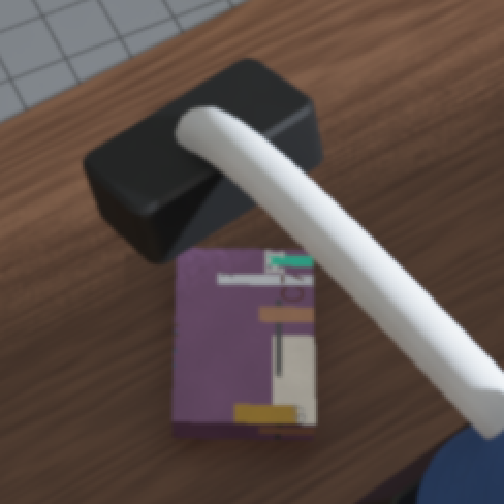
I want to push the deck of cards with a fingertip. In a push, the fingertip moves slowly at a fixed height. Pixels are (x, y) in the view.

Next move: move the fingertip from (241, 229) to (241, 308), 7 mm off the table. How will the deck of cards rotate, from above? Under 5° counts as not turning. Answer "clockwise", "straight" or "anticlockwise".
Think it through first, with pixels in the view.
In the view, it goes mostly down.
The center of mass is at (243, 342).
The push's line passes through the center of mass.
Pushing down, through the center of mass, slides it with almost no turn.
Answer: straight
